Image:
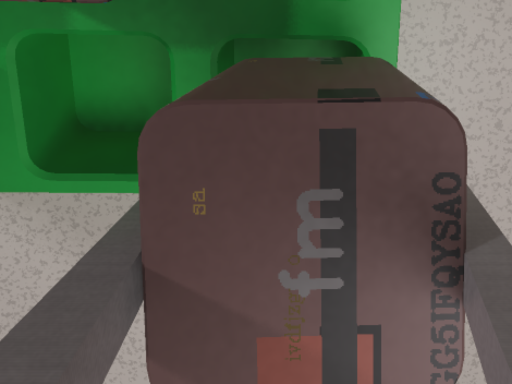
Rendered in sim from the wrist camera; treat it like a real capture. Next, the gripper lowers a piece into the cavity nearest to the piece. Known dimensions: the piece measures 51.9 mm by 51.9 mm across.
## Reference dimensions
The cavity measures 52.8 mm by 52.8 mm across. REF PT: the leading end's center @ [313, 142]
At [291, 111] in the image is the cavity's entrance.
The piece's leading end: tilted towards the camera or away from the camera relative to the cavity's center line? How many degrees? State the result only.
Away, 9.9°
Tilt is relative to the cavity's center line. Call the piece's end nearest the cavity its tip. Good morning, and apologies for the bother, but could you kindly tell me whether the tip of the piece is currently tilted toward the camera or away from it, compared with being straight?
Away
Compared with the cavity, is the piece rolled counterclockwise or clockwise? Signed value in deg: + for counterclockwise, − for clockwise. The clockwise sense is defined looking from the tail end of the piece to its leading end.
2.0
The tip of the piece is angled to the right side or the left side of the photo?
It is angled to the right side.
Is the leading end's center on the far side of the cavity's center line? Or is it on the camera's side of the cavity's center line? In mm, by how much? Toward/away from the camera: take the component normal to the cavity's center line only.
Camera's side, 2 mm
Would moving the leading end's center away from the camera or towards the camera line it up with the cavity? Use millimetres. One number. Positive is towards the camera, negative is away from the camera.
-2
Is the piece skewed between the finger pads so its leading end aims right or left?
Left
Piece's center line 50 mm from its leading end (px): [309, 204]
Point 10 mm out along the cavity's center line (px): [289, 122]
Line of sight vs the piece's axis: 14.6°
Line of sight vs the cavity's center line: 21.3°
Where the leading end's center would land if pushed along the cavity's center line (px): [314, 106]
